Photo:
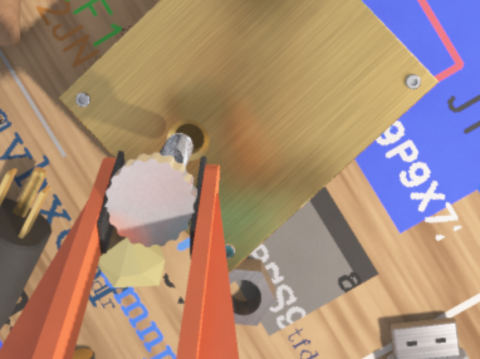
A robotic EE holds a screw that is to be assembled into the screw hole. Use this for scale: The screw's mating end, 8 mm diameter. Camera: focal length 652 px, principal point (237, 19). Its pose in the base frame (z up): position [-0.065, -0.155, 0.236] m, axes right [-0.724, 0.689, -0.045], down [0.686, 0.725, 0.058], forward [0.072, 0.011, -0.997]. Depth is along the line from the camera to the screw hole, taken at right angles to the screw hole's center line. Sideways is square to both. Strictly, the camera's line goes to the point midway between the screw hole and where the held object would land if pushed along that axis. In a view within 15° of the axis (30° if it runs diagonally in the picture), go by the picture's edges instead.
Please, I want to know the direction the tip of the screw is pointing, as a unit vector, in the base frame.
[0.00, -0.01, -1.00]
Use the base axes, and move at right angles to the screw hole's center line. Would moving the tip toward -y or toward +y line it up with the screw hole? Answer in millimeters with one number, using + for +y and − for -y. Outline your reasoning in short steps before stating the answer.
Move to the right ≈ 1.5 mm, along [-0.33, 0.94, 0.00]
Move away from the viewer ≈ 0.4 mm, along [0.94, 0.33, 0.00]
y: 1.5 × 0.94 + 0.4 × 0.33 = 1.5 mm
Answer: 1.5
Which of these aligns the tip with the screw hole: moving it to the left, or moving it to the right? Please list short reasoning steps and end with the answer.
Tip at (179, 146), screw hole at (188, 140)
Gap along the axis ≈ 11.2 mm
Pushed straight in, it lands at (184, 136)
Its miss has a component of 4.9 px to the left
Scale that way ≈ 3.33 px/mm
Offset = 4.9 / 3.33 = 1.5 mm
Answer: right
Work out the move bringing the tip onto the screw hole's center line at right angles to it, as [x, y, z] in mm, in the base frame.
[-0.1, 1.5, 0.0]
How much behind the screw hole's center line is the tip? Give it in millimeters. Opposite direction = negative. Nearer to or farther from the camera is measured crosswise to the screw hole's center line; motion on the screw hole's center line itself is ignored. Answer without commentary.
-0.4
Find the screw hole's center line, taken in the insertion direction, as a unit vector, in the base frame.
[0.00, 0.00, -1.00]
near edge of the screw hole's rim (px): (195, 126)
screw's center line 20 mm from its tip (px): (168, 166)
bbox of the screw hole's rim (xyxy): [172, 124, 203, 155]
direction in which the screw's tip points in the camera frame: [0.04, -0.06, 1.00]
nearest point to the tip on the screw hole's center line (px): (183, 149)
